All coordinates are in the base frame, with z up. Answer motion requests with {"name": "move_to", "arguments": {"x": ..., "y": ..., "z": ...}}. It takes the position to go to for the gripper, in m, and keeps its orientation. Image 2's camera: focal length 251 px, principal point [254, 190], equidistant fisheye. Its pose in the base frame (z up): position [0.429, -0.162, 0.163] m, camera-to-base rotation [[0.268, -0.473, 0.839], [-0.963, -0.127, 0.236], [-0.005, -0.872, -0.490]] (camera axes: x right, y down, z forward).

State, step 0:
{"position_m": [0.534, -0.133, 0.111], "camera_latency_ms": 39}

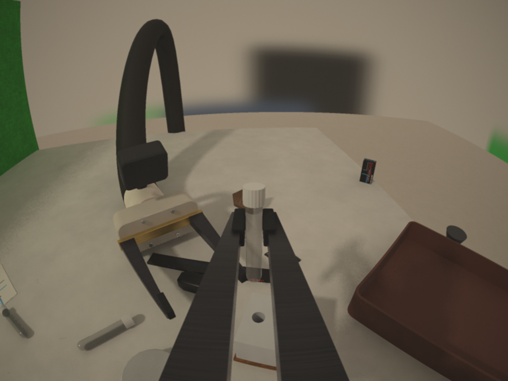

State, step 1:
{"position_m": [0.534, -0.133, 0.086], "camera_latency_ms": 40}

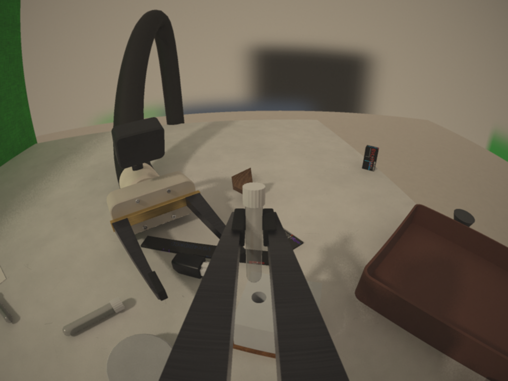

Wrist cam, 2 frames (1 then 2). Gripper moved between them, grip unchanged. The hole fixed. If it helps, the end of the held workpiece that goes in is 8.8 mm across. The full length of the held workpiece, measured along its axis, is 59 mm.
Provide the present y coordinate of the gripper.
-0.133
